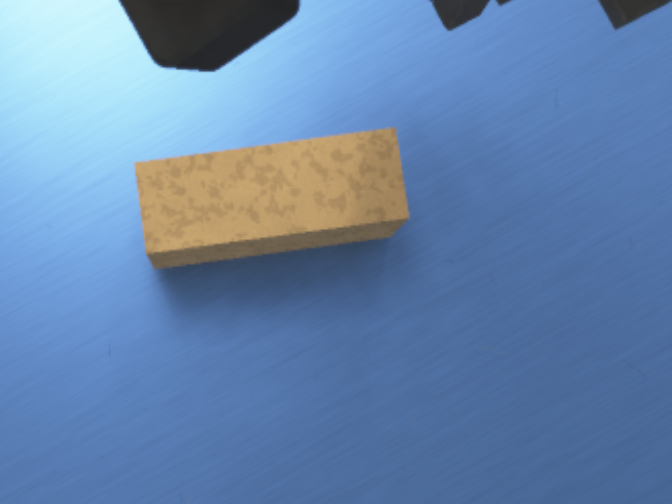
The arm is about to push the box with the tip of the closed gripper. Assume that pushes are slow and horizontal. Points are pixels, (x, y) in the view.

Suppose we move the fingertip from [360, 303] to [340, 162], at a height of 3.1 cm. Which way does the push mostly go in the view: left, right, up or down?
up

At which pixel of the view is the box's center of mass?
[268, 201]

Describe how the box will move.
It slides, and turns counterclockwise by about 40° (seen from above).
